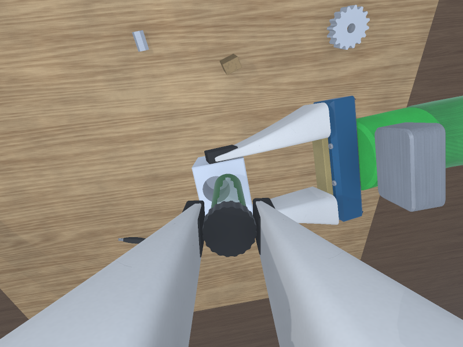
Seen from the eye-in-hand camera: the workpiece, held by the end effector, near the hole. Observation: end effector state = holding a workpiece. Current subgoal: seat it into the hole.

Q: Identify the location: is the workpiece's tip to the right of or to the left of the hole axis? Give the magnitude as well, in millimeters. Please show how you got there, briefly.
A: Tip at (227, 186), hole at (216, 189)
Gap along the axis ≈ 8.8 mm
Pushed straight in, it lands at (227, 183)
Its miss has a component of 11.2 px to the right
Scale that way ≈ 1.24 px/mm
Offset = 11.2 / 1.24 = 9.0 mm
=> 9.0 mm right

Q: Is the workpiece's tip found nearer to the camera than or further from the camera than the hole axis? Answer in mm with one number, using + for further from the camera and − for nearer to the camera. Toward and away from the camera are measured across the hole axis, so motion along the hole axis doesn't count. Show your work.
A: Tip at (227, 186), hole at (216, 189)
Gap along the axis ≈ 8.8 mm
Pushed straight in, it lands at (227, 183)
Its miss has a component of 6.4 px nearer to the camera
Scale that way ≈ 1.19 px/mm
Offset = 6.4 / 1.19 = 5.4 mm
=> -5.4

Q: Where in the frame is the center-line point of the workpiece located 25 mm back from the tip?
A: (228, 197)

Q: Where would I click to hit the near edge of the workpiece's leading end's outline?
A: (228, 174)

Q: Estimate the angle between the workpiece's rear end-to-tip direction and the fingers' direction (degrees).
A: 0

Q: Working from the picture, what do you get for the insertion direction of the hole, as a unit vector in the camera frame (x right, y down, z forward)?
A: [-0.02, -0.24, 0.97]

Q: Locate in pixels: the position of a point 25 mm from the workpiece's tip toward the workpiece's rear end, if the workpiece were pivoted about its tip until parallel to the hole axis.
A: (228, 197)

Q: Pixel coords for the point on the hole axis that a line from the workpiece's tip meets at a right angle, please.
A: (216, 192)

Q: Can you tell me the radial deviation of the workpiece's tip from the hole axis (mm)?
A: 10.5

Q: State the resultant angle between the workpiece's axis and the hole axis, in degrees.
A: 0
